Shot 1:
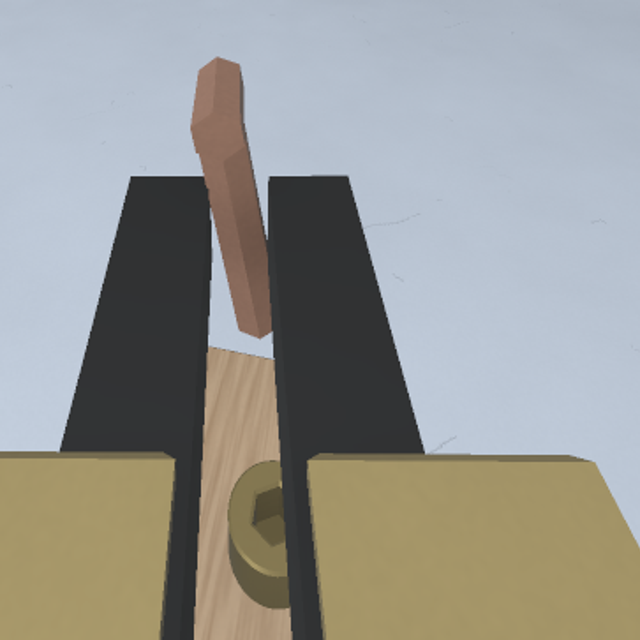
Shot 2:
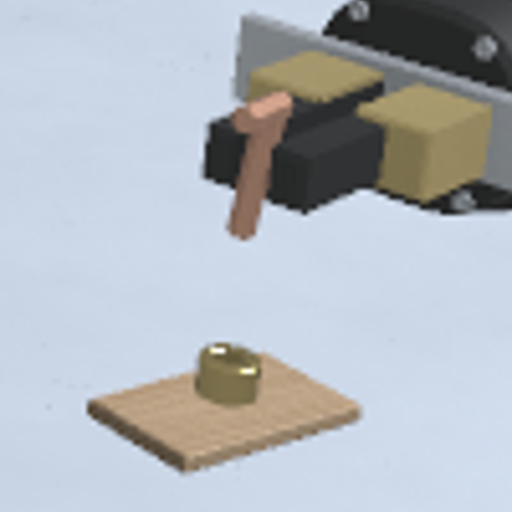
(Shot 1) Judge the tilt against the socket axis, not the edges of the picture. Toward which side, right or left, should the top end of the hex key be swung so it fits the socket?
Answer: right
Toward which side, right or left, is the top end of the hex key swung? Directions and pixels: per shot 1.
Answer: left
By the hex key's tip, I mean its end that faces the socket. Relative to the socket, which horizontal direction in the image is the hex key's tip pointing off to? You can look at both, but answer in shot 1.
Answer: Right
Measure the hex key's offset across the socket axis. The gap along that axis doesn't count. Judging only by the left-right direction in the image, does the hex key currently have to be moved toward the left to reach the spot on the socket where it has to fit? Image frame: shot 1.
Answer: No
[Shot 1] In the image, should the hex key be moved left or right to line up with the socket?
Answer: Right
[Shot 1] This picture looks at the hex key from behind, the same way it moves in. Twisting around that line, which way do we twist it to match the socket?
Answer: Clockwise.
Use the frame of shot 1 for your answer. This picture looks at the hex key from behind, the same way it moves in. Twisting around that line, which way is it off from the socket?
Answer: Counterclockwise.
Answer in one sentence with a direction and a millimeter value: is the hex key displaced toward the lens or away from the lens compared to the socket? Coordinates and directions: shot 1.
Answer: It is displaced 5.9 mm away from the lens.
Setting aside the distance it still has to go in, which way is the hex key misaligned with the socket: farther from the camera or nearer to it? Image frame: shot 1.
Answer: Farther
